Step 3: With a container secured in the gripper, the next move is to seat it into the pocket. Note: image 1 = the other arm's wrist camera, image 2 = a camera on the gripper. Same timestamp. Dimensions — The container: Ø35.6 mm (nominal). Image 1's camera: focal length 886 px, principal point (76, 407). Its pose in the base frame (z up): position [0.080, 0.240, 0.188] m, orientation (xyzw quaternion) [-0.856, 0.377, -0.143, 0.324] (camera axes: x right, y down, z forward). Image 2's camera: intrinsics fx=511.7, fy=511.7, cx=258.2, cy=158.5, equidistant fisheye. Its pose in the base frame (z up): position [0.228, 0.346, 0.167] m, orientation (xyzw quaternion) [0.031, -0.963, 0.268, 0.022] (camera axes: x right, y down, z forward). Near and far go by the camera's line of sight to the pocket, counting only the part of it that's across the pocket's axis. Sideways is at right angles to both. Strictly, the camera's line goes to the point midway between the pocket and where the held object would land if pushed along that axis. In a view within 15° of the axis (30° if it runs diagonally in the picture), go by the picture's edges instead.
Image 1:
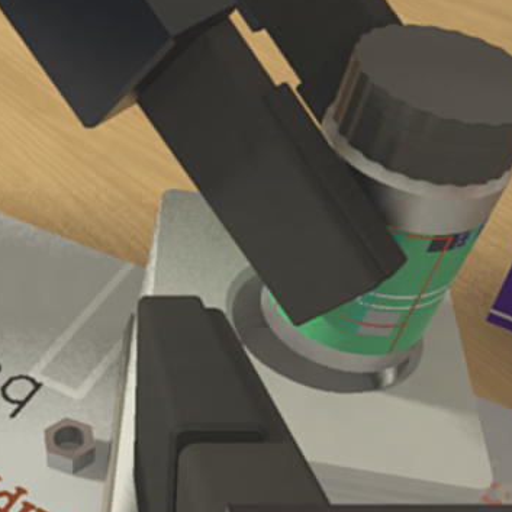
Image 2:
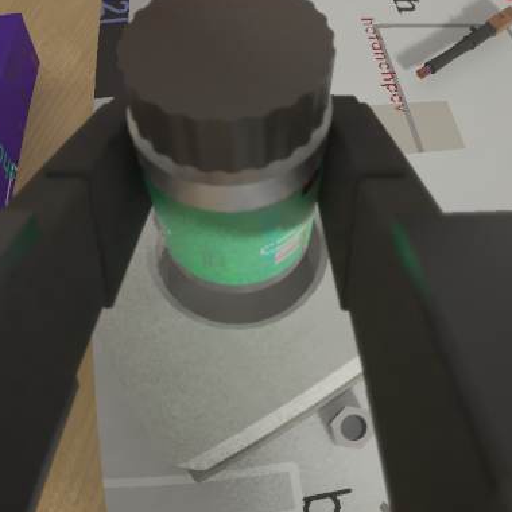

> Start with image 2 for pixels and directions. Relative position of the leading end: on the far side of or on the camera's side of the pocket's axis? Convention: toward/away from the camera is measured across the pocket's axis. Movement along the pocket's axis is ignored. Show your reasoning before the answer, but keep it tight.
Image 2: leading end at (237, 229), pocket at (237, 241)
Image 1: leading end at (336, 320), pocket at (324, 319)
Let g be the gap along the axis, d the offset away from image 2's camera, and s the offset to the right in image 2
s ≈ 0.2 mm
In image 2 it looks 3.0 mm out along the axis: 0.46 g + 0.89 d = 3.0
In image 1 it looks 0.8 mm out along the axis: 0.78 g - 0.1 d - 0.62 s = 0.8
Solving: g = 1.5 mm, d = 2.6 mm
Final answer: Far side
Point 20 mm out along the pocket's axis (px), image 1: (354, 251)
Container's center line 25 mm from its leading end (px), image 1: (376, 232)
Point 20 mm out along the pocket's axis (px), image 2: (234, 198)
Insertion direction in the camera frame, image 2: [0.00, 0.59, 0.81]
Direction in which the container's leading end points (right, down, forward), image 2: [0.00, 0.59, 0.81]
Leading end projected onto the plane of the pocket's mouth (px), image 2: (237, 232)
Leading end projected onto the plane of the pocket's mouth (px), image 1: (333, 325)
